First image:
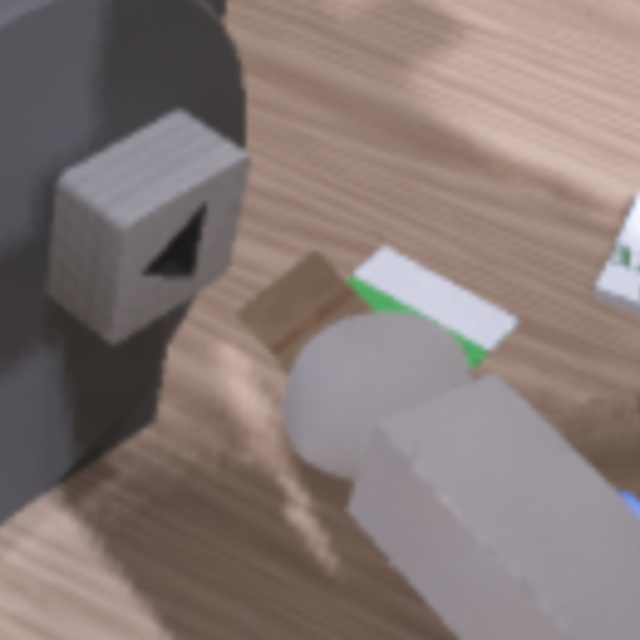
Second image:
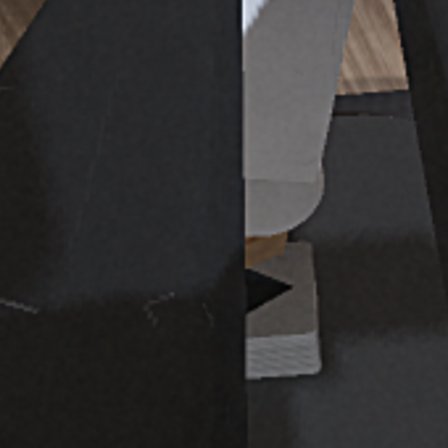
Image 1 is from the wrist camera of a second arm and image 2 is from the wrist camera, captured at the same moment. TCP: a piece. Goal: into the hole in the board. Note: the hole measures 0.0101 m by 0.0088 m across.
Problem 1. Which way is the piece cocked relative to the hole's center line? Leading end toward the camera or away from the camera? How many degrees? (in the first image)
away, 8 degrees
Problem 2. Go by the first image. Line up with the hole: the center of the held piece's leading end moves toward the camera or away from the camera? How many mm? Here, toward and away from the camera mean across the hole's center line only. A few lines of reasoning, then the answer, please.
The first image: leading end at (282, 294), hole at (180, 251)
The second image: leading end at (243, 251), hole at (253, 290)
Let g be the gap along the axis, d the offset away from the first image's camera, and s the offset downward in the first image
s ≈ -2.2 mm
In the first image it looks 9.9 mm out along the axis: 0.89 g + 0.46 d = 9.9
In the second image it looks -0.5 mm across the axis (right is positive): -0.59 d + 0.8 s = -0.5
Solving: g = 12.2 mm, d = -2.1 mm
So: away, 2.1 mm
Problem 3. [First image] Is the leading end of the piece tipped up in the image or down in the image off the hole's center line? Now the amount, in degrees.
up, 10 degrees
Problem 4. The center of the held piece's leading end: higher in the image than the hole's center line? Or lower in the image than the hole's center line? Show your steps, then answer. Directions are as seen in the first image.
Leading end at (282, 294), hole at (180, 251)
Gap along the axis ≈ 12.3 mm
Pushed straight in, it lands at (185, 225)
Its miss has a component of 23.5 px up in the image
Scale that way ≈ 10.56 px/mm
Offset = 23.5 / 10.56 = 2.2 mm
So: higher
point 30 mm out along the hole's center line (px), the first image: (424, 427)
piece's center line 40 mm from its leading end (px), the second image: (283, 28)
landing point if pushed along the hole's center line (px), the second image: (252, 308)
